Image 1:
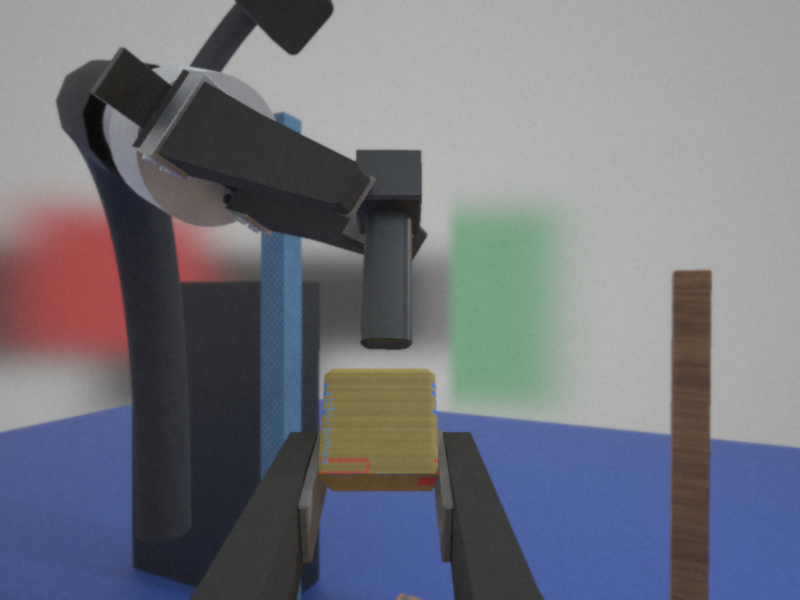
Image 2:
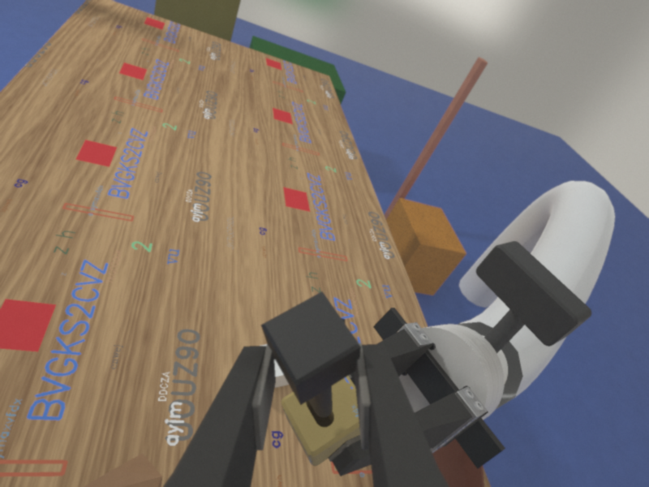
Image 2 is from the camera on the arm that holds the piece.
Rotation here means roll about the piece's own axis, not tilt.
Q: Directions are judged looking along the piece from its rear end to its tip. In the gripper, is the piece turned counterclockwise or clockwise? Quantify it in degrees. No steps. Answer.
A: Counterclockwise, 30.9°
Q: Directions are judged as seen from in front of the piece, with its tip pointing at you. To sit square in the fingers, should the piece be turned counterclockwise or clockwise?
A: Counterclockwise
